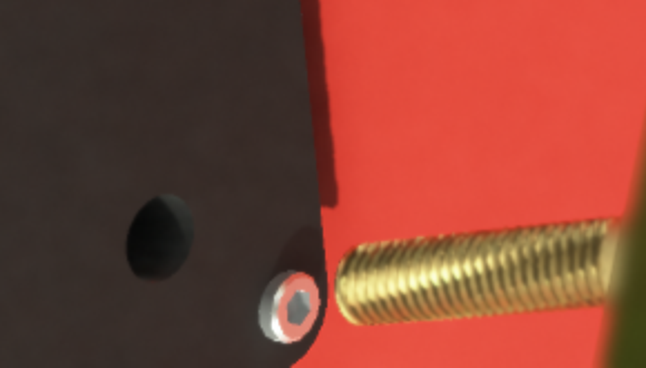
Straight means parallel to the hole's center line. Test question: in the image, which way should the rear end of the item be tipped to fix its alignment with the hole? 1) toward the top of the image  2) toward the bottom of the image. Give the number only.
2

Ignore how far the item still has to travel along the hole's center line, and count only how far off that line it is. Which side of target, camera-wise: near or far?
Far.

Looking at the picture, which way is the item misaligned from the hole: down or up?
Down

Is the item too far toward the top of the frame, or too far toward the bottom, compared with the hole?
Too far toward the bottom
